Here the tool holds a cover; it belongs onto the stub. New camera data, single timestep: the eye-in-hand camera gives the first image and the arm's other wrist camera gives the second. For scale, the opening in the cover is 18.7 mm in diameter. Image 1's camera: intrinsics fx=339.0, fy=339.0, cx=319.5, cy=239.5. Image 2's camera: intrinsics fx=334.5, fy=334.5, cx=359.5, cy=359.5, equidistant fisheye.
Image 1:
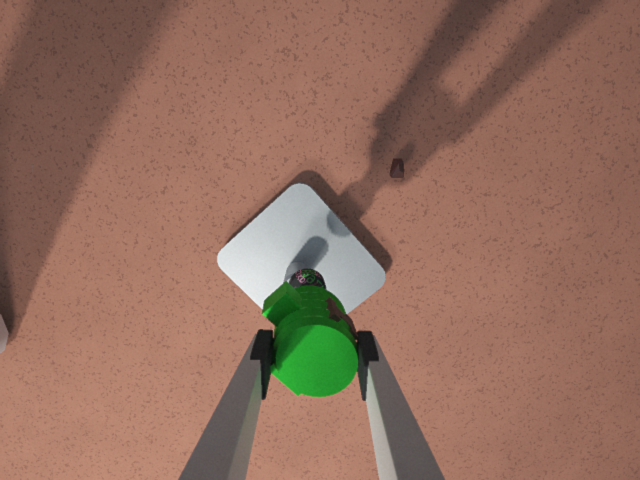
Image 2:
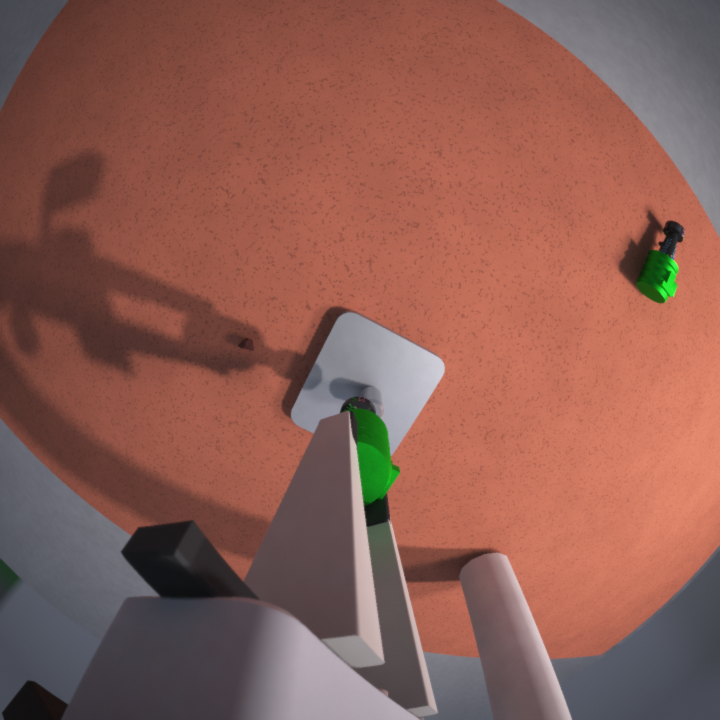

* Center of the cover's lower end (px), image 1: (306, 285)
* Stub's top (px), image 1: (295, 286)
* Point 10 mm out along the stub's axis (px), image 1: (294, 292)
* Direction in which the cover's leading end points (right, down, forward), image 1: [-0.09, -0.26, 0.96]
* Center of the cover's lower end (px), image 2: (358, 413)
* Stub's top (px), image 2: (371, 411)
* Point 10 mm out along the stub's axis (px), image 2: (372, 417)
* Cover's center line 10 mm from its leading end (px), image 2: (357, 418)
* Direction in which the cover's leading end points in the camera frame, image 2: [0.03, -0.20, 0.98]
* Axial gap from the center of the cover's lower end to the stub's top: 15.3 mm
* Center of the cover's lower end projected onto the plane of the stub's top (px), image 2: (358, 404)
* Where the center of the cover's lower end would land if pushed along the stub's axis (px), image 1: (307, 277)
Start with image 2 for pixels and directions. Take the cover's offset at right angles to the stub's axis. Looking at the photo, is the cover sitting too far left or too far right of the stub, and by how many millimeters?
Too far left, 9.5 mm
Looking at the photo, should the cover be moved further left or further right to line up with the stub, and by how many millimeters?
Further right, 9.5 mm
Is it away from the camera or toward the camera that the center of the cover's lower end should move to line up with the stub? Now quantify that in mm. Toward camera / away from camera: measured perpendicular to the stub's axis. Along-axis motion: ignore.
6.0 mm away
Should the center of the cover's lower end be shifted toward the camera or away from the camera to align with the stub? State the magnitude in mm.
6.0 mm away
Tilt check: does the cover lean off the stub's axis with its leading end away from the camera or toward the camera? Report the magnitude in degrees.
4.7° away
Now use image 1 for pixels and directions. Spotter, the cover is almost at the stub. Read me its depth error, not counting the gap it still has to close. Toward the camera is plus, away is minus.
+8.1 mm
